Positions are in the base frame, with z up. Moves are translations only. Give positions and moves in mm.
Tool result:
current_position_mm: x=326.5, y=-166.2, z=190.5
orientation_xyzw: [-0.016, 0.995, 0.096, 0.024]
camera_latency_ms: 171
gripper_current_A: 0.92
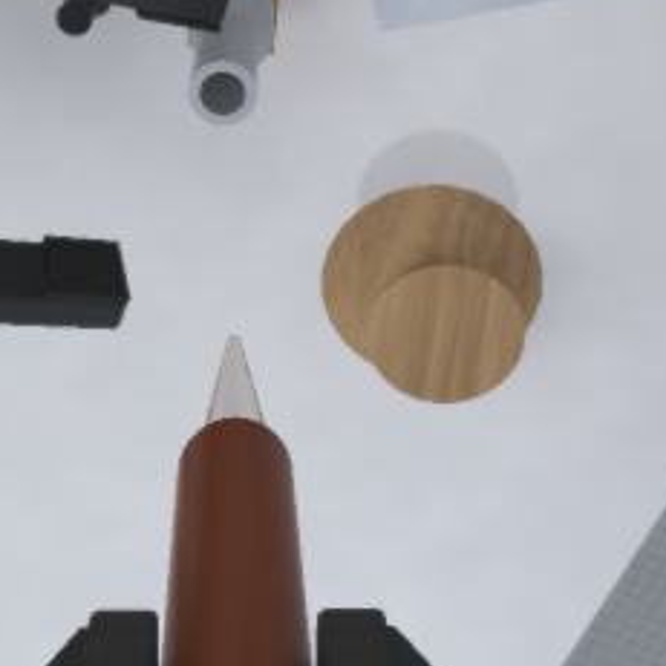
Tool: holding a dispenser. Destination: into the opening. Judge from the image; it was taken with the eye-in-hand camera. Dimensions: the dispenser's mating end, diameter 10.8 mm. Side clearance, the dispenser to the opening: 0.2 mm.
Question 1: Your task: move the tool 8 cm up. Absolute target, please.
x=326.5, y=-166.2, z=270.5

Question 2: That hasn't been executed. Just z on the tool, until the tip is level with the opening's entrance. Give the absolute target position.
x=326.5, y=-166.2, z=125.2
